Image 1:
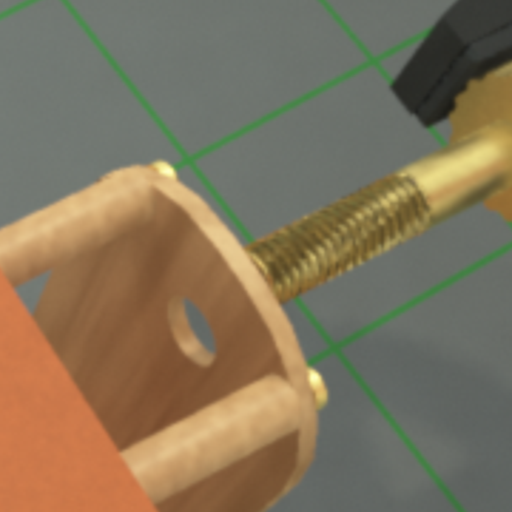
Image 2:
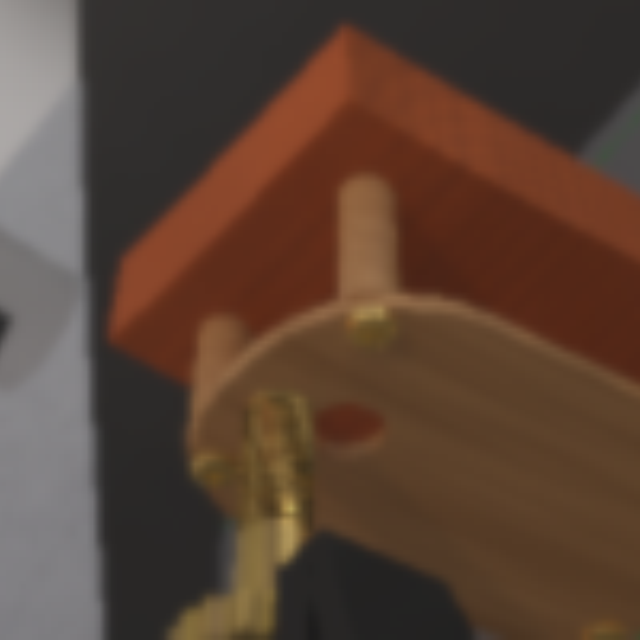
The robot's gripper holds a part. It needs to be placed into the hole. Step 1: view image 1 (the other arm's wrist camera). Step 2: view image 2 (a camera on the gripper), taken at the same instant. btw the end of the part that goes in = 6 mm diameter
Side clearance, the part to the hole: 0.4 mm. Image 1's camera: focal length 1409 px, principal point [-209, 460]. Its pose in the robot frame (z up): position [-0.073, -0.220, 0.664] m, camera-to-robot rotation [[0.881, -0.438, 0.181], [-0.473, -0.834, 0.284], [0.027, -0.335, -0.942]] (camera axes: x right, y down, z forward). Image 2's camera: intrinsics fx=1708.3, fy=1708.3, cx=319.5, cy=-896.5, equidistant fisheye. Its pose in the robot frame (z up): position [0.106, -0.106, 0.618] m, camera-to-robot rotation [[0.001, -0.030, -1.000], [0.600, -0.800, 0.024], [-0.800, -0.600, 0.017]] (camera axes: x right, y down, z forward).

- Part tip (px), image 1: [249, 282]
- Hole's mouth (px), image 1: [207, 322]
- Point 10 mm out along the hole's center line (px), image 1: [298, 275]
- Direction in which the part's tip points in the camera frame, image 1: [-0.88, 0.44, -0.18]
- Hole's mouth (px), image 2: [346, 430]
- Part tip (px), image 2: [279, 411]
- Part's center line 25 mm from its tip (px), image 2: [272, 617]
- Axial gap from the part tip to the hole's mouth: 0.15 cm
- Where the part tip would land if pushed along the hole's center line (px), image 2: [279, 400]
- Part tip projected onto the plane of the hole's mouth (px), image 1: [234, 290]
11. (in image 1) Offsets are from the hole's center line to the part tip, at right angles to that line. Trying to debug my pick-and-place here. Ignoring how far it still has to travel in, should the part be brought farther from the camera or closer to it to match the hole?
Farther
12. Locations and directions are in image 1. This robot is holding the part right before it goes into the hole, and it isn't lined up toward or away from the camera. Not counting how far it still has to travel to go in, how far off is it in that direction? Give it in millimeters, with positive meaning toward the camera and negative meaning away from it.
+6.7 mm
